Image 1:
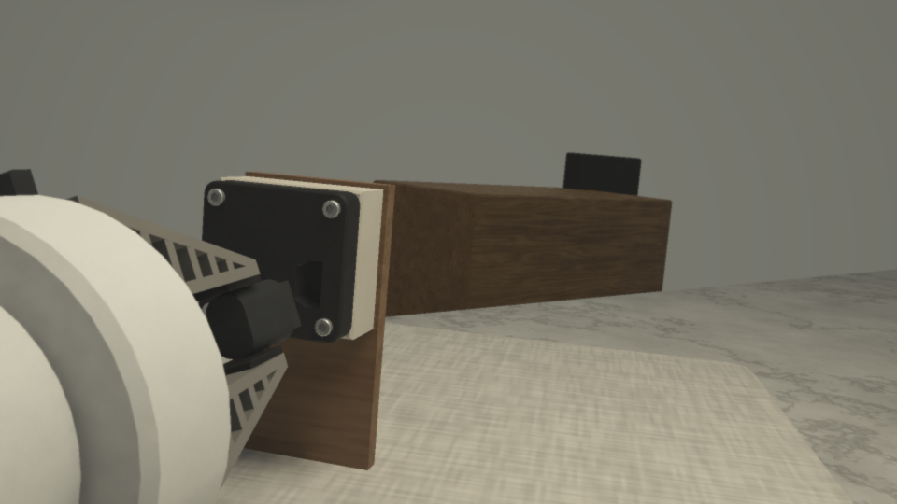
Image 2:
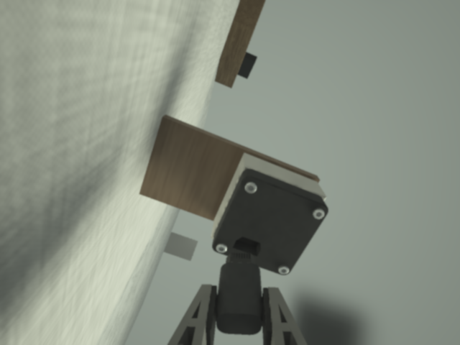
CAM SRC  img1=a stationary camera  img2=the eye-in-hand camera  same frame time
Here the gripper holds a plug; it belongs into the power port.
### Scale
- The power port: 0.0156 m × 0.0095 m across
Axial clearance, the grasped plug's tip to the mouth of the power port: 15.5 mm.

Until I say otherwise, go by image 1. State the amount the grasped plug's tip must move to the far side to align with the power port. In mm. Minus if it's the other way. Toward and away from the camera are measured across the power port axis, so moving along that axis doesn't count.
-3.7

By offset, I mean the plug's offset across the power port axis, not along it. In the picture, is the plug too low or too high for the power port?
It's too low in the picture.

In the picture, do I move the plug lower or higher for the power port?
Move it higher in the picture.

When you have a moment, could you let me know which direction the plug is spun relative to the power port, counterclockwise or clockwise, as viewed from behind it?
Counterclockwise

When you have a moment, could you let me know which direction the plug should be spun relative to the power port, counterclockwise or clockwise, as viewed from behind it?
Clockwise

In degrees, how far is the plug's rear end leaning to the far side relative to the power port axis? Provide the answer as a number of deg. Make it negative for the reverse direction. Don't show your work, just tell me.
-1

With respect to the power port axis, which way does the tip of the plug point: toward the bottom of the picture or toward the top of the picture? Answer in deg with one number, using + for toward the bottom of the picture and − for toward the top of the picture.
-1

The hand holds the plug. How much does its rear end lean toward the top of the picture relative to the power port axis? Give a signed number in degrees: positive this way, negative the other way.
-1
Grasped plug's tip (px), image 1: (282, 306)
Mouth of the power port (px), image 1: (308, 284)
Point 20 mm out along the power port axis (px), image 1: (282, 292)
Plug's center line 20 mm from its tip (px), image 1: (254, 317)
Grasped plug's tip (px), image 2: (240, 259)
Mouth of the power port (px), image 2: (248, 246)
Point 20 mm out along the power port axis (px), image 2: (248, 271)
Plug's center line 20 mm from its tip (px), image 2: (239, 291)
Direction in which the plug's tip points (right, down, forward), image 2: [0.05, -0.39, 0.92]
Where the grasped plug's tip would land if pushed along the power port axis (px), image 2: (240, 240)
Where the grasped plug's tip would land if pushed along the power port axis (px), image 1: (302, 298)
